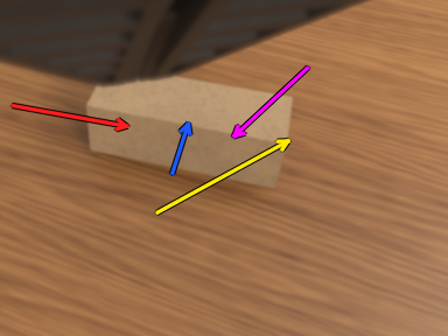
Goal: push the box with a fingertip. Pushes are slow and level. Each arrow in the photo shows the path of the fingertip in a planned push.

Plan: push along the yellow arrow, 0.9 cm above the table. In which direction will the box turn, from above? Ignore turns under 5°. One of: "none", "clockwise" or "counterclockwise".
counterclockwise

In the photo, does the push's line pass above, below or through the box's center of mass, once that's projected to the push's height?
Below it

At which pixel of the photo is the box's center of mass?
(188, 124)

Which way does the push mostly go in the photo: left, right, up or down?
right

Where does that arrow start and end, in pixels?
From (157, 212) to (288, 141)
